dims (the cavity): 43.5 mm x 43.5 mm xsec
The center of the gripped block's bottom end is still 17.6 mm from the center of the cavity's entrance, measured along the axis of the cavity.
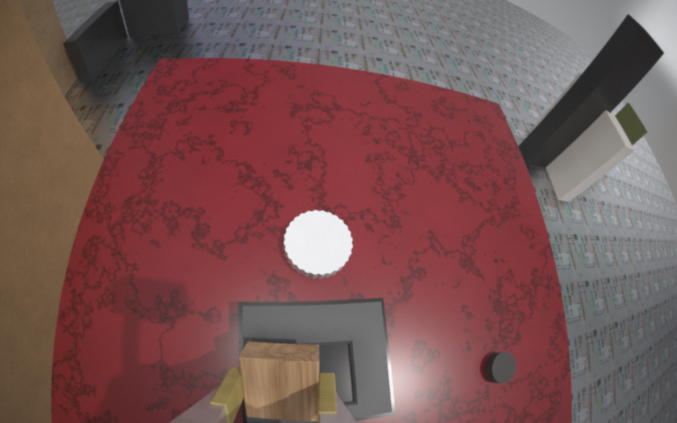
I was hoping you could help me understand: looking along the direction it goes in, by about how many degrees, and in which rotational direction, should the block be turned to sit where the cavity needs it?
2° counterclockwise
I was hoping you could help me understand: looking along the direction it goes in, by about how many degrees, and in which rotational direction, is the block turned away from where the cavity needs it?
2° clockwise
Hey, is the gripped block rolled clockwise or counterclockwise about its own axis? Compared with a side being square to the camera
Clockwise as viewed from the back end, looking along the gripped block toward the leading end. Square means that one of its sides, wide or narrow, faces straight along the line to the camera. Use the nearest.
Counterclockwise
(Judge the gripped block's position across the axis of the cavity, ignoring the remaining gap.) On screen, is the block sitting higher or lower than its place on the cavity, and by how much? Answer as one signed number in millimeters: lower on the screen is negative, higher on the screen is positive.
+2.4 mm
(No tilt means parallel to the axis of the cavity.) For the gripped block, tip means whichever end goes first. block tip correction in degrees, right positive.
-7
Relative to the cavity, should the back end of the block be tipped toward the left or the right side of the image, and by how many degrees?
Toward the right side, 7 degrees
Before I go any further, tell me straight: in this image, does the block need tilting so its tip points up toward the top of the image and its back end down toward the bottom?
No
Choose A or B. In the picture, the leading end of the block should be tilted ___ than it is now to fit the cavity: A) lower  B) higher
A
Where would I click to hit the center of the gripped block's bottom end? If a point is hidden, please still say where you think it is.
(284, 373)
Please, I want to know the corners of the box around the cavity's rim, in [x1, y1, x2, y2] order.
[287, 343, 354, 407]
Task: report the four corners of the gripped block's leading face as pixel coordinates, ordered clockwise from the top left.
(249, 342), (318, 345), (318, 399), (255, 396)
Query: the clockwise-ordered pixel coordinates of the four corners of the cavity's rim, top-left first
(287, 346), (349, 343), (354, 402), (291, 407)
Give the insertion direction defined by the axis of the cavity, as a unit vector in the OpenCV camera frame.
[-0.17, 0.45, 0.88]
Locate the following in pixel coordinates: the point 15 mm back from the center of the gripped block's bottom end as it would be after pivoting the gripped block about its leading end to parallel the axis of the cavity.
(284, 374)
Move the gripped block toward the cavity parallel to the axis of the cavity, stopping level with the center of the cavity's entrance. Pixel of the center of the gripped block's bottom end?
(284, 371)
